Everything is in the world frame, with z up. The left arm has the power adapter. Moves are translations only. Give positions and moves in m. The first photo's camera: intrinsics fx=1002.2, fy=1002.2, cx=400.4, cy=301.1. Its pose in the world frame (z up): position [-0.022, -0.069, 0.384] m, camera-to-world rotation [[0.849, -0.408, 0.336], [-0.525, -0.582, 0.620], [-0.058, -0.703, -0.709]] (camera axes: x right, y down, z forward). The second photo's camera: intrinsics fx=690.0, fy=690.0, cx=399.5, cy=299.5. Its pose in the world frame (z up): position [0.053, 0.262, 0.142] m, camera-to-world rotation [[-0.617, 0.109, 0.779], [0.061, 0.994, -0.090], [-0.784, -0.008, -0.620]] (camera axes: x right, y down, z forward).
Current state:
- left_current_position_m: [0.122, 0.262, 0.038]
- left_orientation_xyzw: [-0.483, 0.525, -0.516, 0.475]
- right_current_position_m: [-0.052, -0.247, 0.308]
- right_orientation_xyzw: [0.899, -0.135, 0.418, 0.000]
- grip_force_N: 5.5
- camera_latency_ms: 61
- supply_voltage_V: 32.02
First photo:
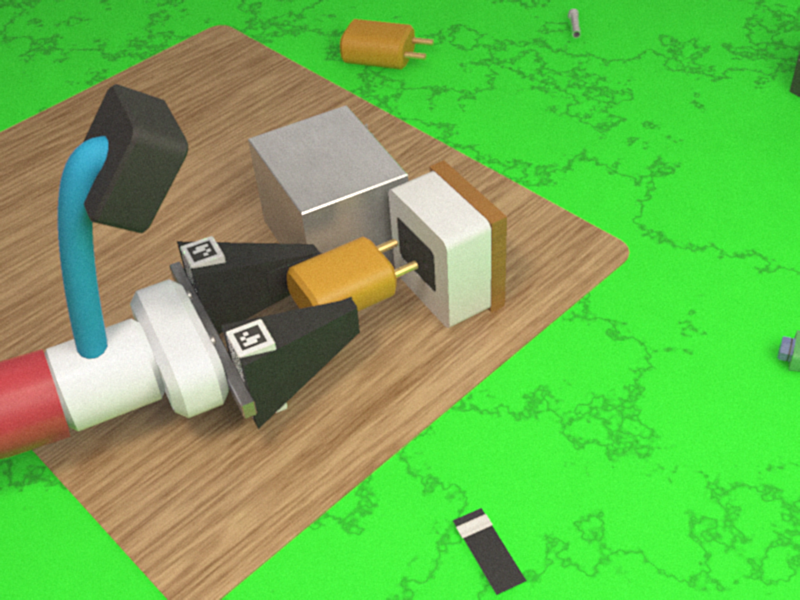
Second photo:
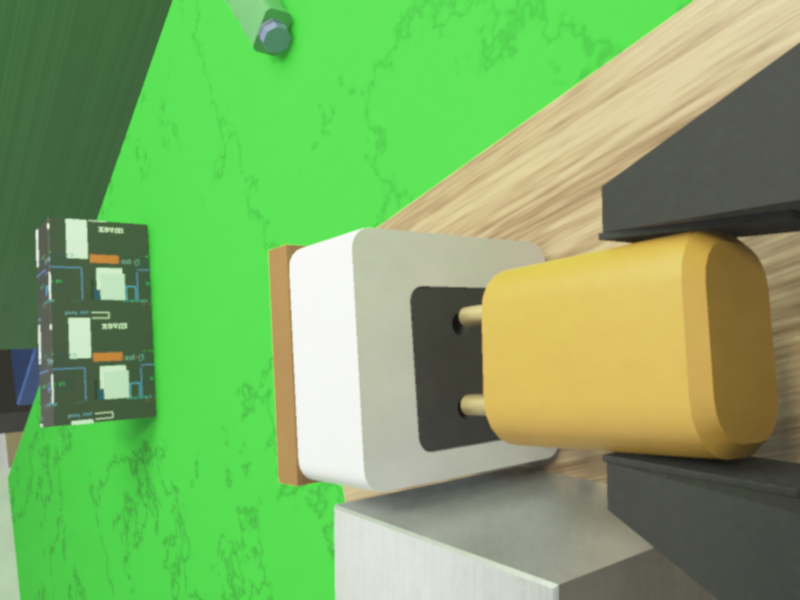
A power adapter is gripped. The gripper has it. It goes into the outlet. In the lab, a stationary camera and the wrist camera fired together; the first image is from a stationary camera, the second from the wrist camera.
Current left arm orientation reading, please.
[-0.483, 0.525, -0.516, 0.475]
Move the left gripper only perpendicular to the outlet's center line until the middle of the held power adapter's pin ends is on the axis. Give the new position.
[0.122, 0.263, 0.033]
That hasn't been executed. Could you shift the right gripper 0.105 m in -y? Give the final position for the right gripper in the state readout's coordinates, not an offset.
[-0.052, -0.352, 0.308]
